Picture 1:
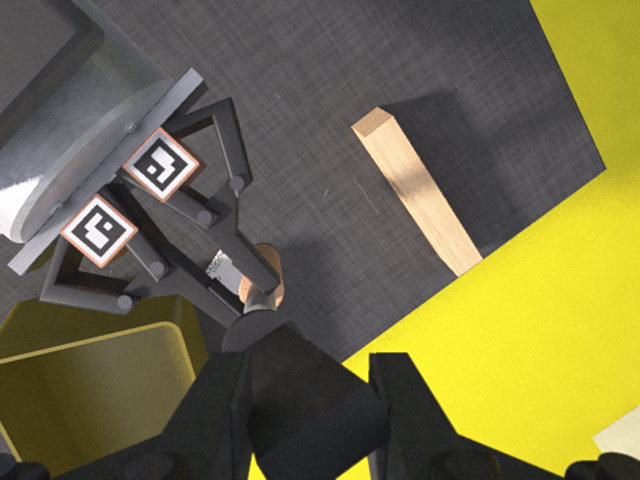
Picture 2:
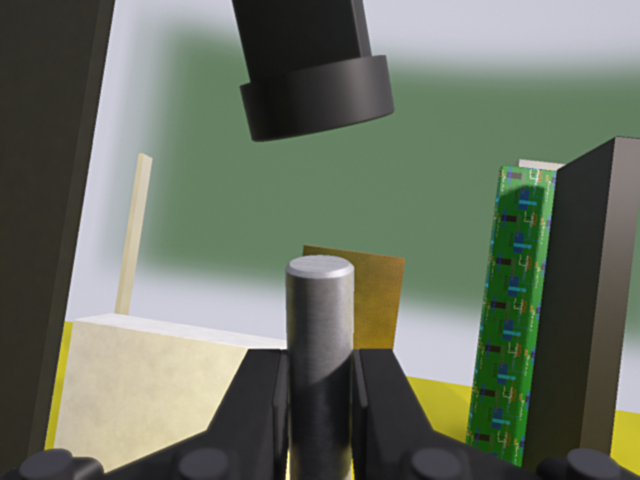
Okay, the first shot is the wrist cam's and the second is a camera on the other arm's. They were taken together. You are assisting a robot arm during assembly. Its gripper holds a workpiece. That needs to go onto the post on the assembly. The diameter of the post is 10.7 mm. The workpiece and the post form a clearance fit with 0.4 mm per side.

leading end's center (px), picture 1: (262, 348)
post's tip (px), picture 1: (259, 321)
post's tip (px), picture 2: (319, 263)
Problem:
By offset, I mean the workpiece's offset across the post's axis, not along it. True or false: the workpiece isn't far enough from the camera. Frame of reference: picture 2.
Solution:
False
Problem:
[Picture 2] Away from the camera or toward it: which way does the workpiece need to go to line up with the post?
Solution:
toward
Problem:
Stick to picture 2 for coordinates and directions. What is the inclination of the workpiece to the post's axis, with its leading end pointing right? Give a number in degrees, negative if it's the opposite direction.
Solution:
11.2
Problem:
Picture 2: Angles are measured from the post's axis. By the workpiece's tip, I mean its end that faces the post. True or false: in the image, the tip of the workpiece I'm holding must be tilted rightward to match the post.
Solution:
False
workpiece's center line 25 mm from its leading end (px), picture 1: (273, 365)
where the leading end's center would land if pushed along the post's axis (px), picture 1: (262, 327)
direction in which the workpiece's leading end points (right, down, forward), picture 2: [0.20, 0.94, 0.26]
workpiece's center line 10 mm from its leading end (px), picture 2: (309, 57)
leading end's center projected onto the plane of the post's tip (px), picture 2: (323, 259)
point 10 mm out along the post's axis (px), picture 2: (319, 199)
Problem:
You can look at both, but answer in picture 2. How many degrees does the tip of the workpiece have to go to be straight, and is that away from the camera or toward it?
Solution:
1.5°, toward the camera
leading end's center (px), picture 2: (323, 126)
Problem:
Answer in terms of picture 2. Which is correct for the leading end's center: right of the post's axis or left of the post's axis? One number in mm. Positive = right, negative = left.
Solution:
0.6
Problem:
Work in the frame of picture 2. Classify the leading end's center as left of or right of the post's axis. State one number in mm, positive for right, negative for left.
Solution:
0.6
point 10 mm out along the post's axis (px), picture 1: (259, 331)
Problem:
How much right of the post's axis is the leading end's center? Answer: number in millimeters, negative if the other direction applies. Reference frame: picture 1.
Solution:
1.0
